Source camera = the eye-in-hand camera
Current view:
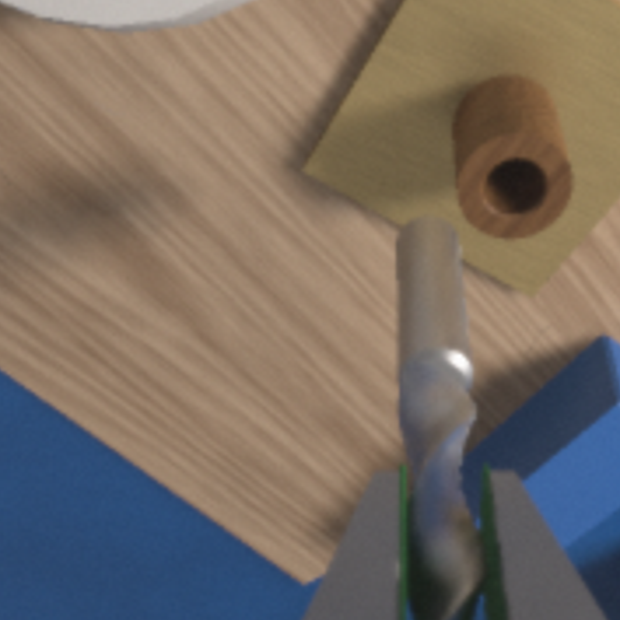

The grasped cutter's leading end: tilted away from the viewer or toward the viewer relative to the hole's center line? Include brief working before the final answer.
If it were straight, the grasped cutter would be seen about 32° from end-on
It's seen about 30° from end-on
Its rear end leans 32 - 30 = 2° toward the viewer, so its leading end points away from the viewer
Answer: away
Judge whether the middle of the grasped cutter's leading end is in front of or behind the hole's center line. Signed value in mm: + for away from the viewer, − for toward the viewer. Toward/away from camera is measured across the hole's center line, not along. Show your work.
Leading end at [427, 241], hole at [514, 188]
Gap along the axis ≈ 20.0 mm
Pushed straight in, it lands at [425, 186]
Its miss has a component of 12.7 px toward the viewer
Scale that way ≈ 4.53 px/mm
Offset = 12.7 / 4.53 = 2.8 mm
Answer: -2.8
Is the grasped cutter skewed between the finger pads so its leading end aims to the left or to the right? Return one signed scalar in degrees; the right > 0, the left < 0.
-1
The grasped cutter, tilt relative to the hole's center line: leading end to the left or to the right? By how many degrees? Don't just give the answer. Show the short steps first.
Leading end at [427, 241]
50 mm back along its center line: [437, 412]
If it were straight, that would be at [433, 424]
The difference has a component of 5.9 px to the right
At about 6.72 px/mm, that's 5.9 / 6.72 = 0.9 mm
Its rear end leans asin(0.9 / 50) = 1° that way, so its leading end points to the left
Answer: 1 deg left
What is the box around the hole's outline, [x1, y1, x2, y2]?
[483, 160, 545, 216]
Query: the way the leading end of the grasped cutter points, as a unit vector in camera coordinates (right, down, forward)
[-0.01, -0.68, 0.73]
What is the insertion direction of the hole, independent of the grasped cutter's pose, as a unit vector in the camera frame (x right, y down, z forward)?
[0.00, -0.72, 0.70]
